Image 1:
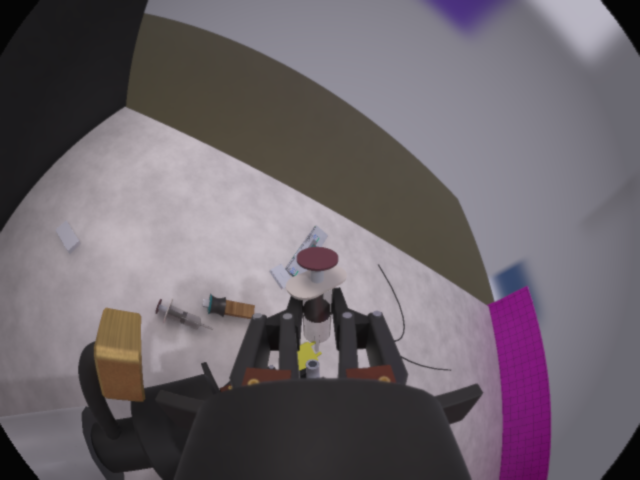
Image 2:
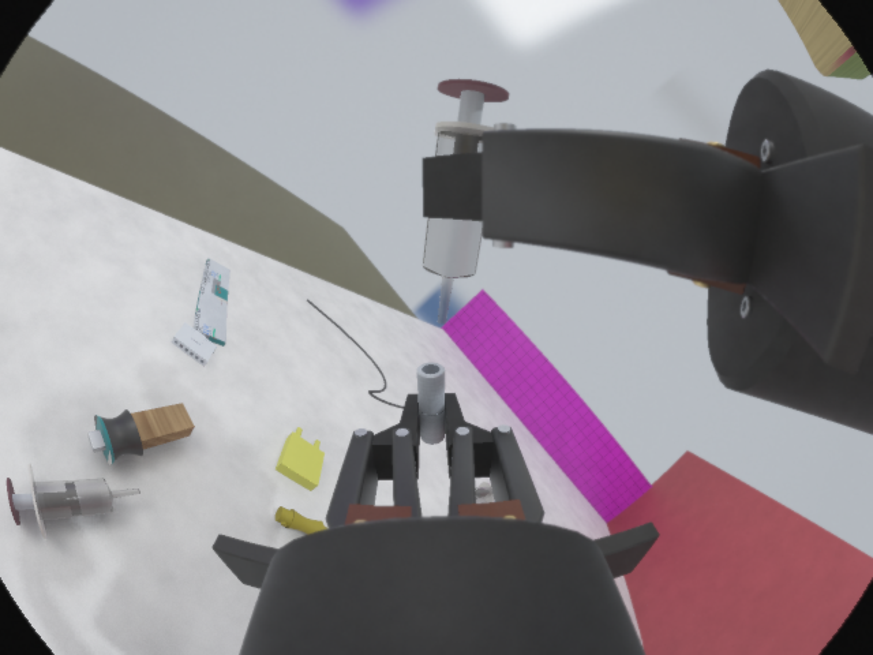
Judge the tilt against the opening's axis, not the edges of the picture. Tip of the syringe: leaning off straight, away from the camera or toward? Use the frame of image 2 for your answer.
Away
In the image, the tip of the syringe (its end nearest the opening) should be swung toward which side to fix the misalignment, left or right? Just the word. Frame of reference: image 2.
right
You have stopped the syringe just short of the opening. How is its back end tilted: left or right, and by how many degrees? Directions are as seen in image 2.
Right, 7°
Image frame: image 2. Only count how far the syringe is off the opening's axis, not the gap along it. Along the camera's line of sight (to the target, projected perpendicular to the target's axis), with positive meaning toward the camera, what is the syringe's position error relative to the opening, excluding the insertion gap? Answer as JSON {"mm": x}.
{"mm": -1.4}
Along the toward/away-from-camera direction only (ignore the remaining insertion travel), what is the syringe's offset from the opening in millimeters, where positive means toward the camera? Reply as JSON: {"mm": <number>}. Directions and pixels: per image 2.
{"mm": -1.4}
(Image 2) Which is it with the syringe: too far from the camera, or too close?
Too far from the camera, 1.4 mm.
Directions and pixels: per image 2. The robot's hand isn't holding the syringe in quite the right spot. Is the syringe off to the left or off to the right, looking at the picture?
It's off to the right.
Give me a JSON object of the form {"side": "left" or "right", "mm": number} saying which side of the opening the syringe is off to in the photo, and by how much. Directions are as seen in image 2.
{"side": "right", "mm": 4.6}
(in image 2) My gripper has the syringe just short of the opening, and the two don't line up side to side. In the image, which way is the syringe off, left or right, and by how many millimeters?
Right, 4.6 mm
